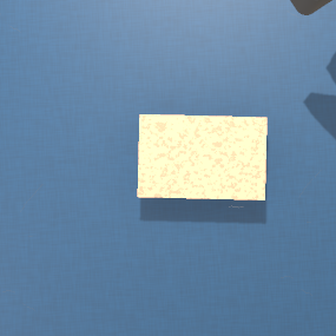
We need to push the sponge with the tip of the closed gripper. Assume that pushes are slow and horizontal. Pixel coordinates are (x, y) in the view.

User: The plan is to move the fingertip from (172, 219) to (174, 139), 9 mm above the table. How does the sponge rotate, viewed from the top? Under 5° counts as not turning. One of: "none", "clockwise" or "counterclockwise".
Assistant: clockwise
